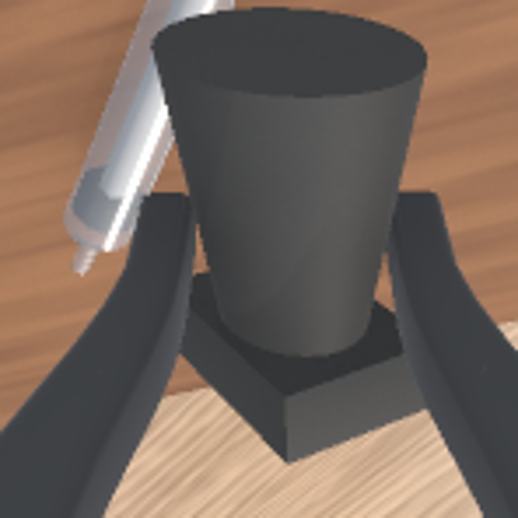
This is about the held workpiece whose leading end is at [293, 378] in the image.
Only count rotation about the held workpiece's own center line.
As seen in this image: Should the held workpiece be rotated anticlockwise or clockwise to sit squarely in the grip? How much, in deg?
31° clockwise
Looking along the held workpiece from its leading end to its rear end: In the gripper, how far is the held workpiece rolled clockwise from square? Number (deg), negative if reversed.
31
